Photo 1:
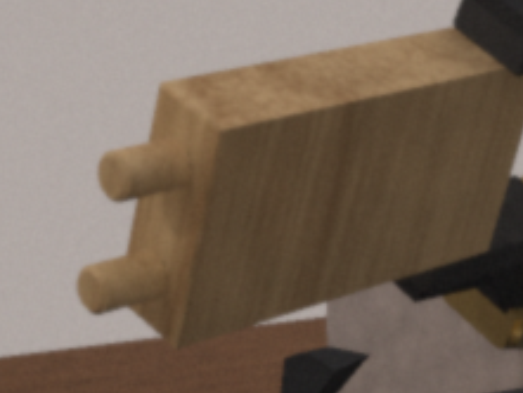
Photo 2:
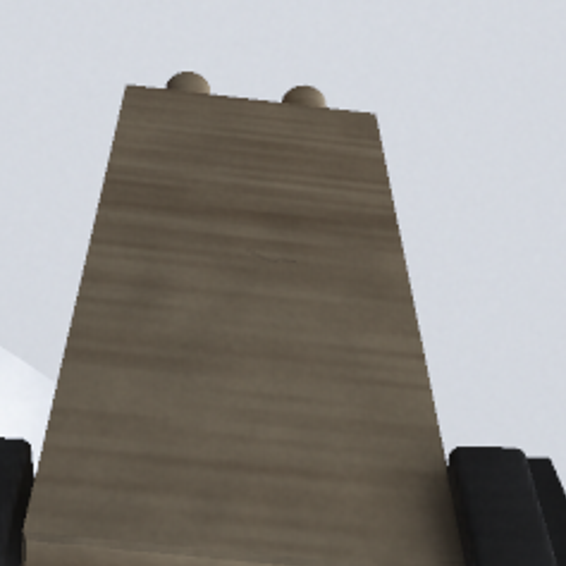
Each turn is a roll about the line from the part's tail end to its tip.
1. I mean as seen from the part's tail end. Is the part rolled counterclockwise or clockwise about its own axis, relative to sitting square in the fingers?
clockwise
